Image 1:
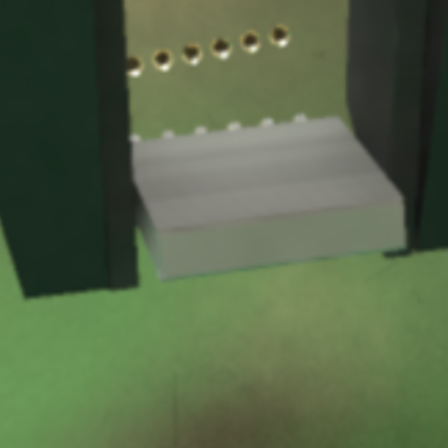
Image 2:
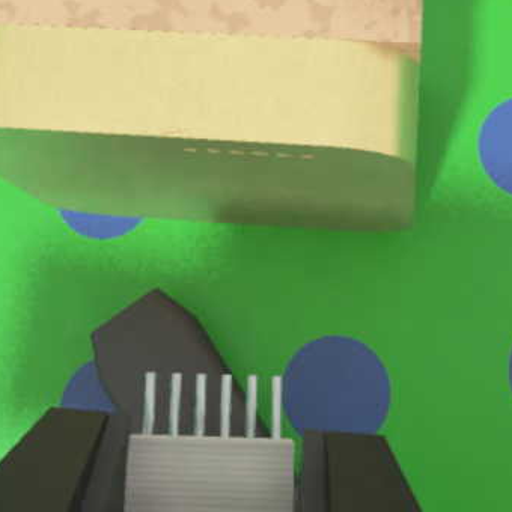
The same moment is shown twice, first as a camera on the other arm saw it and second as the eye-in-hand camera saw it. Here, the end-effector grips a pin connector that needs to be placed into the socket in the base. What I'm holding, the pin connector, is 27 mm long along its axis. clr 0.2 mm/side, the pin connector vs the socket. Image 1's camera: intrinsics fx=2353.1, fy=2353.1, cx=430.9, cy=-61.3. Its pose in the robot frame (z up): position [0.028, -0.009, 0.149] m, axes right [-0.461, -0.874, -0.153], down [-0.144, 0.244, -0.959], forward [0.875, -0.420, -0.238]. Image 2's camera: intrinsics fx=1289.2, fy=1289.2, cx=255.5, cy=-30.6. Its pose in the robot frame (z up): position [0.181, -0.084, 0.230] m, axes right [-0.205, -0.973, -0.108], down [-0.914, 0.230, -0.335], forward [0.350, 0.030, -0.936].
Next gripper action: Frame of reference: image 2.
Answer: Swing the pin connector's tail end 3° to the left, pivoting on its leading end. Roll it 6° anticlockwise, as seen from its tail end. Shift the pin connector 1.5 mm to the right. Then guide it straight in.
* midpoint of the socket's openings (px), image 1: x=206, y=50
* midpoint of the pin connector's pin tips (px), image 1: x=218, y=130
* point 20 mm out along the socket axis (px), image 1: x=233, y=116
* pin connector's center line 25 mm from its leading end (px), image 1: x=277, y=230
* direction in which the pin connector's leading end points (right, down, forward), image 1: [-0.24, -0.18, 0.95]
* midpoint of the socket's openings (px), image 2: x=247, y=152
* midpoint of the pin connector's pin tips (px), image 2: x=214, y=374
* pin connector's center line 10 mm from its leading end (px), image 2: x=210, y=481
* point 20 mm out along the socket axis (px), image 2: x=231, y=347
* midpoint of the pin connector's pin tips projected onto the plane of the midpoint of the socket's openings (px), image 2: x=233, y=152
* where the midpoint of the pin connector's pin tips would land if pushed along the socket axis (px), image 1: x=189, y=54

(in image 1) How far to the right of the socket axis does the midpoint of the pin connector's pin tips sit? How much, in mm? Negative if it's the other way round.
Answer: -1.5

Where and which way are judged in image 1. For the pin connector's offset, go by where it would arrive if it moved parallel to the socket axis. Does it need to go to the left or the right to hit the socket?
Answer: right
